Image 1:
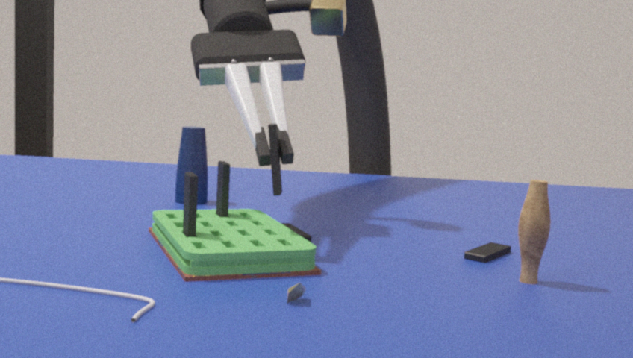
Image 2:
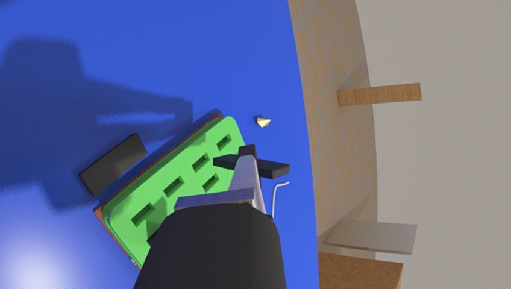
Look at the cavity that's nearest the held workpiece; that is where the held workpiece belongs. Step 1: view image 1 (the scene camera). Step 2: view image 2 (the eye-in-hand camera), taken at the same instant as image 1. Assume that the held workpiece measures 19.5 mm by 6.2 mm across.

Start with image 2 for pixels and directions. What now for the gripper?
Swing the held workpiece's back end 8 degrees up in the image, pivoting on its tip. Roll it 23 degrees counterclockwise, as seen from its back end. Move the held workpiece 3 mm down in the image and 6 mm farther from the camera. Then push it straight in.

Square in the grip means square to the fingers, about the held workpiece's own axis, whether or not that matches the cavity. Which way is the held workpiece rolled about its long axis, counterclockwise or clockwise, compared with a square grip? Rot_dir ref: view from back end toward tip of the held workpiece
Clockwise
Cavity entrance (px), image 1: [270, 231]
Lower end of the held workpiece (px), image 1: [277, 194]
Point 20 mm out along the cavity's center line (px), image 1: [271, 207]
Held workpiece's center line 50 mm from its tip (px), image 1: [273, 132]
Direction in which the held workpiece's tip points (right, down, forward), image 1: [0.07, 0.99, 0.09]
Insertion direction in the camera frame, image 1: [-0.06, 0.99, 0.14]
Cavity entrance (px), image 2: [201, 162]
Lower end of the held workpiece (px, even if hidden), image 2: [221, 159]
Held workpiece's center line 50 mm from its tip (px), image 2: [273, 170]
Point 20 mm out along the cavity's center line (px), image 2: [217, 162]
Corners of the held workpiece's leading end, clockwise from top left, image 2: [212, 158], [228, 154], [229, 159], [212, 164]
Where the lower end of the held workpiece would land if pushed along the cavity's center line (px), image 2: [196, 158]
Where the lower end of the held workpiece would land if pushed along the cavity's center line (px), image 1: [276, 230]

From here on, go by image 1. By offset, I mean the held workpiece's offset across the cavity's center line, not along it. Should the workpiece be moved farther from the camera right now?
No

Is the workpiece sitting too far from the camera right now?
Yes
